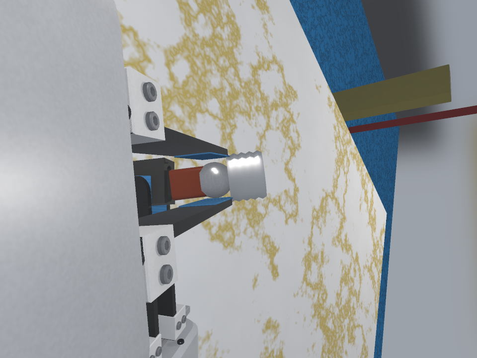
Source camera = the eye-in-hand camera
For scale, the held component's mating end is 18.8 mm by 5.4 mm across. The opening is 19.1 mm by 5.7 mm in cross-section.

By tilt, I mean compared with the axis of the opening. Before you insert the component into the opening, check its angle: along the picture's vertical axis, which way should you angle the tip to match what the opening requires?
Up

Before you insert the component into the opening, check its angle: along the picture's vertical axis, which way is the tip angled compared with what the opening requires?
Down

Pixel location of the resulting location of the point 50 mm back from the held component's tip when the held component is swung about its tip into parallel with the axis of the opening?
(251, 178)

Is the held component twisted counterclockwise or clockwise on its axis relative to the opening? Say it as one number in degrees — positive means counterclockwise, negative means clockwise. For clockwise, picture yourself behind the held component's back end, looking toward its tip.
+10

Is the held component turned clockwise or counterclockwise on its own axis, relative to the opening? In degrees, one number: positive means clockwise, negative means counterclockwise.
-10

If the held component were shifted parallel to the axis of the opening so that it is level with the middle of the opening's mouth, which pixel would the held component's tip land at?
(169, 185)

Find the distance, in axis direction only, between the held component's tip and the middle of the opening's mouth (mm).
1.0 mm

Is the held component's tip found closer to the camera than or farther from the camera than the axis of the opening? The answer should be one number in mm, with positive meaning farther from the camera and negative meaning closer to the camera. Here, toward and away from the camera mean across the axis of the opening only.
-0.5

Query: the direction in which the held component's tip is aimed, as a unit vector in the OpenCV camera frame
[-0.99, 0.12, -0.02]

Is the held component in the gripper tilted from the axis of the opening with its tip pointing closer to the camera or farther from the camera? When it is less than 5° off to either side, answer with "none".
closer

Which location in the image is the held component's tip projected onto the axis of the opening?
(171, 181)

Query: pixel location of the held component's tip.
(171, 185)

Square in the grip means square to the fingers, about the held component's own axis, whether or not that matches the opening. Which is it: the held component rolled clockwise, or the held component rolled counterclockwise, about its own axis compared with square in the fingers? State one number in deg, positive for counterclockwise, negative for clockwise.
0
